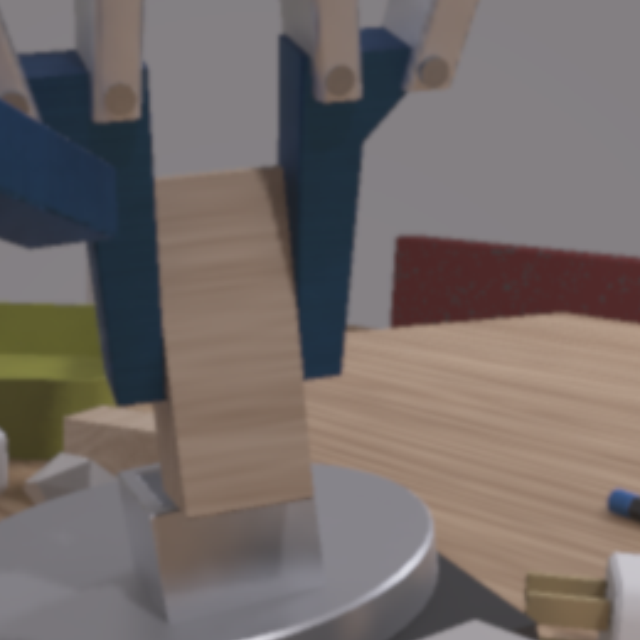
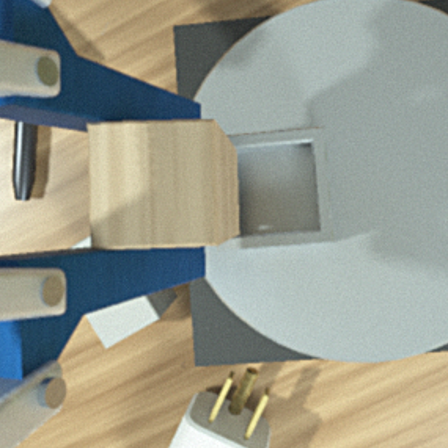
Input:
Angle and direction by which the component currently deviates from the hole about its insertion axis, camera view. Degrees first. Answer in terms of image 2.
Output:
3° clockwise

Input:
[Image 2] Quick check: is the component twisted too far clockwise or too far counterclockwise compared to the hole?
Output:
clockwise

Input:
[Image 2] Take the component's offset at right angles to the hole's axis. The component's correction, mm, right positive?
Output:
19.9 mm

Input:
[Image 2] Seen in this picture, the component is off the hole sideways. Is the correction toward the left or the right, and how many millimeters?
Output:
Toward the right, 19.9 mm

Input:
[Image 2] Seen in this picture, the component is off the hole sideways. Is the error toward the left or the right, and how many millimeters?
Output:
Toward the left, 19.9 mm

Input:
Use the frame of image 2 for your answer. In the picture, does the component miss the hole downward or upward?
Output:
It misses downward in the picture.

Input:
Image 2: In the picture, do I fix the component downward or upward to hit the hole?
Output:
Fix it upward in the picture.

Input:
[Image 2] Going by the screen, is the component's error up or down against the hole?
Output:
The error is down on the screen.

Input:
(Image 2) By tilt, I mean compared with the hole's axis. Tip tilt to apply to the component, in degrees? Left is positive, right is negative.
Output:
-4°

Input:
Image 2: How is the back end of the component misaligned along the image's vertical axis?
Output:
Tilted down

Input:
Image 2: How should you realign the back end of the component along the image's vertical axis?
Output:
Tilt it up
